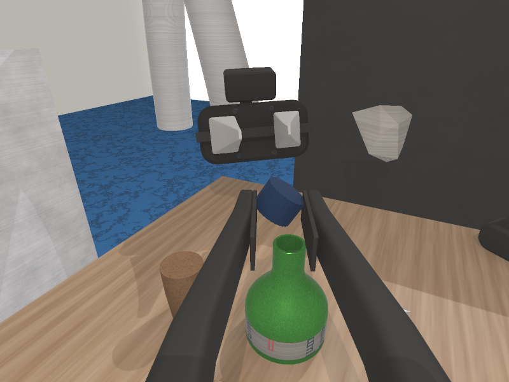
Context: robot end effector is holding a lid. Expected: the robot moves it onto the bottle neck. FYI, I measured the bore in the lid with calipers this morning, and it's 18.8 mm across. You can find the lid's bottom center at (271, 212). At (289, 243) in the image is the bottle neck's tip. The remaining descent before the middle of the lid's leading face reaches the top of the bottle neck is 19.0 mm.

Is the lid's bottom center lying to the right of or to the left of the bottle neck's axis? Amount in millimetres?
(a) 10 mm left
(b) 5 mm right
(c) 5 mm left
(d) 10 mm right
a
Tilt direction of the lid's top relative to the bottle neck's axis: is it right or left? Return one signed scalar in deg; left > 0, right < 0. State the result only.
-32.4
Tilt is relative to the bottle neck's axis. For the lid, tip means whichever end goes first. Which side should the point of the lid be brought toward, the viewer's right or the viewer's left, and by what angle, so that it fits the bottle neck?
The viewer's right, 32.4°
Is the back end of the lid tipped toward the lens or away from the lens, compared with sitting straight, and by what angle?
Away from the lens, 4.7°
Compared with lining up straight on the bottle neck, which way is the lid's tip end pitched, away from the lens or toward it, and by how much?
Toward the lens, 4.7°
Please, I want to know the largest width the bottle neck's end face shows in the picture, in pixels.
34 px
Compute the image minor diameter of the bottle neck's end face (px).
19 px
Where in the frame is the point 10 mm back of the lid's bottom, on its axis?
(282, 197)
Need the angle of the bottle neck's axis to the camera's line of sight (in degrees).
54.7°
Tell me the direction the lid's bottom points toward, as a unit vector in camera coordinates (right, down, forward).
[-0.54, 0.76, 0.36]
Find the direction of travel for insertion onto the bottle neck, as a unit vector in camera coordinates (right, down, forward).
[0.00, 0.89, 0.45]
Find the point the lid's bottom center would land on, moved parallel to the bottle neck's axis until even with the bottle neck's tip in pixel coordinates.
(271, 242)
